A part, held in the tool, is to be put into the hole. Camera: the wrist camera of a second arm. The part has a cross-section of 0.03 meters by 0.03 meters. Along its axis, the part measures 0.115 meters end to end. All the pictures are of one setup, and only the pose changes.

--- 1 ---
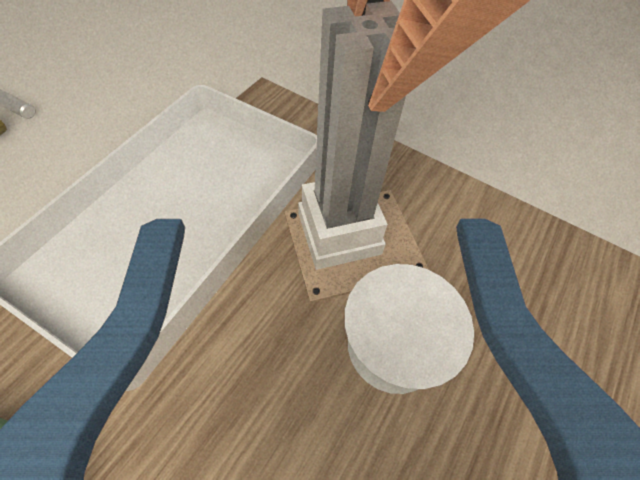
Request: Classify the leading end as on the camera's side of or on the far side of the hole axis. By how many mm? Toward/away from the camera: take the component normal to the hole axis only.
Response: 0.0 mm

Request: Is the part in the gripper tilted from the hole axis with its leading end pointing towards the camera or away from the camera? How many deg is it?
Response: 0°

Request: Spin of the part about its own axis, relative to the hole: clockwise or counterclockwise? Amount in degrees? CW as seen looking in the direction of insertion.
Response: 0°

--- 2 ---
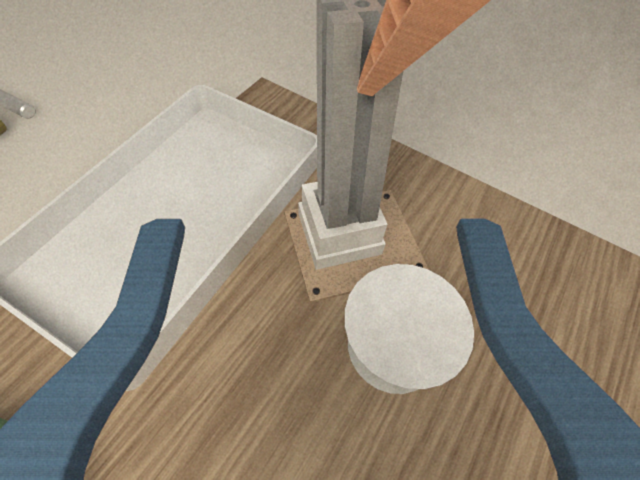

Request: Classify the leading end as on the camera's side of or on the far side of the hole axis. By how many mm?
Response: Camera's side, 6.4 mm

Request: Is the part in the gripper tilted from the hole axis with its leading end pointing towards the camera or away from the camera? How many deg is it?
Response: Towards, 6°

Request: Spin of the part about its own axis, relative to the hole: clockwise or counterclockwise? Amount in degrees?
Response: Clockwise, 3°

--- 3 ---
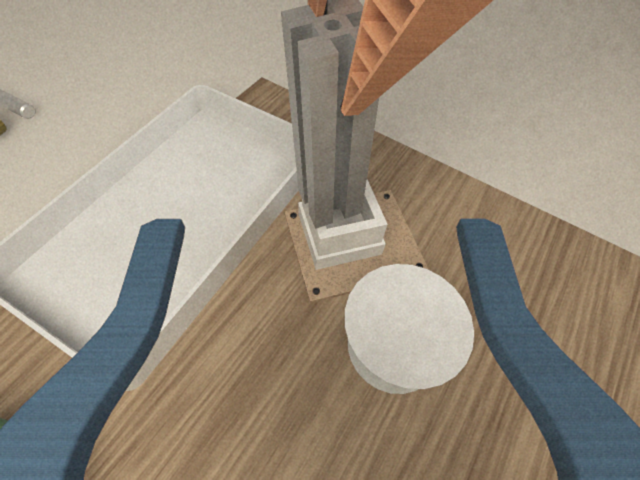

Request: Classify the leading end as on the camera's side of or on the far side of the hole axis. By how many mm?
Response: Camera's side, 4.3 mm

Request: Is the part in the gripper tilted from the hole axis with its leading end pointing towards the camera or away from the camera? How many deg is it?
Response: Away, 4°

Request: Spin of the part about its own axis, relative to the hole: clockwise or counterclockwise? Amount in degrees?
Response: Counterclockwise, 5°

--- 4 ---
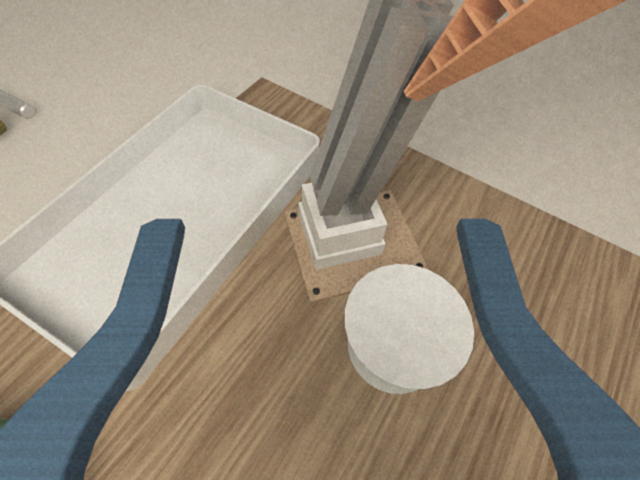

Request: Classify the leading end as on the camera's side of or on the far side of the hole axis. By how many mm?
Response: Camera's side, 2.3 mm

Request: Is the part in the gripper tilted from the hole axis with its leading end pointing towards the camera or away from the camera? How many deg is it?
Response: Towards, 2°

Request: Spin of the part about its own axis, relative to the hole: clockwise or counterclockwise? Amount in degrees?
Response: Clockwise, 3°

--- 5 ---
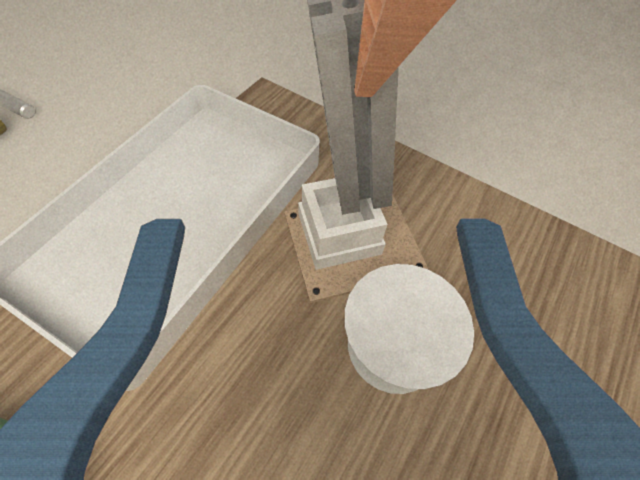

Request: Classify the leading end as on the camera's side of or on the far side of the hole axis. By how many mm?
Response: Far side, 3.2 mm

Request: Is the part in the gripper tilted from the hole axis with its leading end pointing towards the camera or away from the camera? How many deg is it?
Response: Away, 5°

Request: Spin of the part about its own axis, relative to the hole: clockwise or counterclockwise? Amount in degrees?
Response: Clockwise, 9°

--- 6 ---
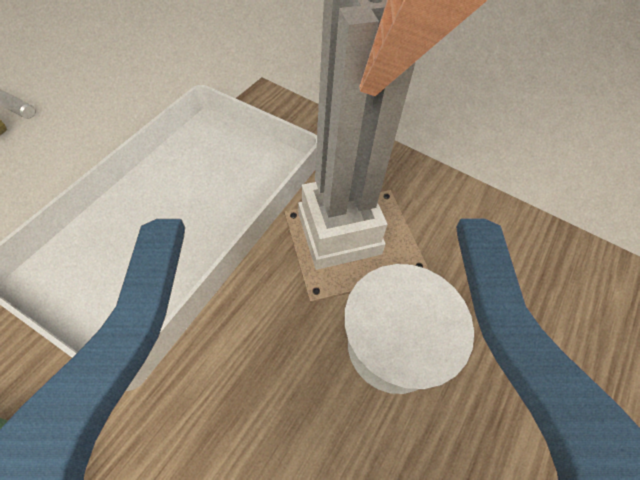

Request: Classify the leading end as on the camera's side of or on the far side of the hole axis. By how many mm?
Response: Far side, 0.2 mm

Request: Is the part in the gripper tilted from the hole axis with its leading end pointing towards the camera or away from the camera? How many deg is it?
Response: 0°

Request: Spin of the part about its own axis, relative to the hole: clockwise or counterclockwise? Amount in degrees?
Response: 0°

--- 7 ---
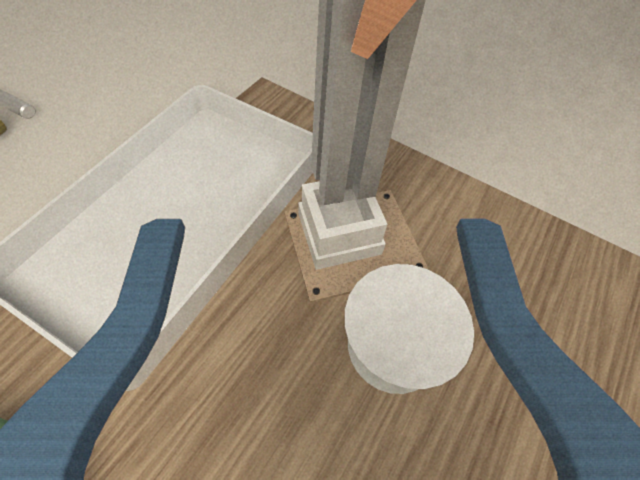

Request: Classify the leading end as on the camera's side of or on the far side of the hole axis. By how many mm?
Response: Camera's side, 4.2 mm

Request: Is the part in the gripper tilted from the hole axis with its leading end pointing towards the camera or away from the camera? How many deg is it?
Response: Towards, 2°

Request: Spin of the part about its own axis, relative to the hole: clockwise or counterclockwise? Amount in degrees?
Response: Clockwise, 2°

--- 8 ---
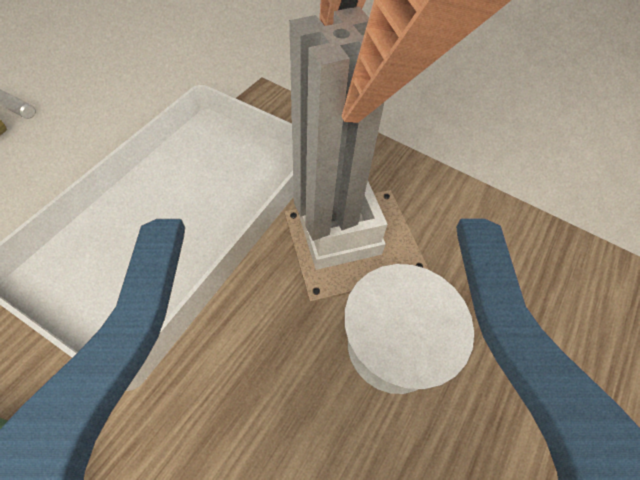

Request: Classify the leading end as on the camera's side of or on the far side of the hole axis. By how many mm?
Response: Camera's side, 11.1 mm

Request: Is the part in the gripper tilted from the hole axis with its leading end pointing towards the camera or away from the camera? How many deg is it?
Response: 0°

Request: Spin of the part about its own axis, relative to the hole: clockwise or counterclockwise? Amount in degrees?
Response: Counterclockwise, 8°
